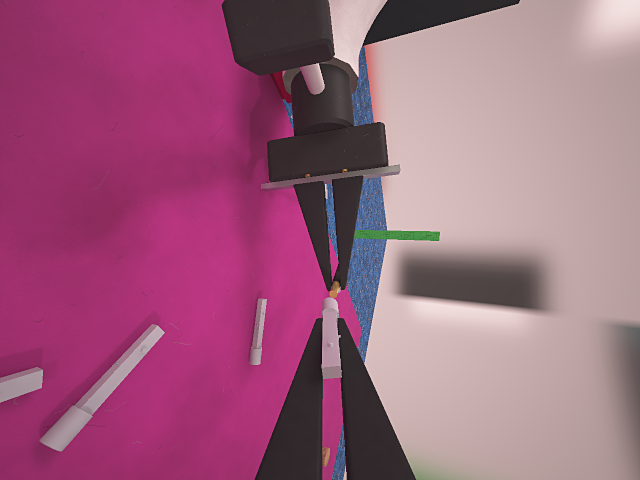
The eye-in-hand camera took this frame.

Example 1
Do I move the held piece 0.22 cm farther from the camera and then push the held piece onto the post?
Not yet. Swing the held piece's rear end 8° left, pivoting on its leading end. Then make that move, and slide it straight on.
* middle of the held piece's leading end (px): [329, 305]
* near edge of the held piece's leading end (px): [331, 297]
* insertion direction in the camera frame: [0.16, -0.19, 0.97]
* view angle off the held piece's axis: 26°
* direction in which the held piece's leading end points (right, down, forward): [0.02, -0.20, 0.98]
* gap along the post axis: 2.55 cm
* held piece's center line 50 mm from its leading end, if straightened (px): [317, 345]
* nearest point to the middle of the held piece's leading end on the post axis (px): [329, 307]
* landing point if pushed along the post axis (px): [333, 291]
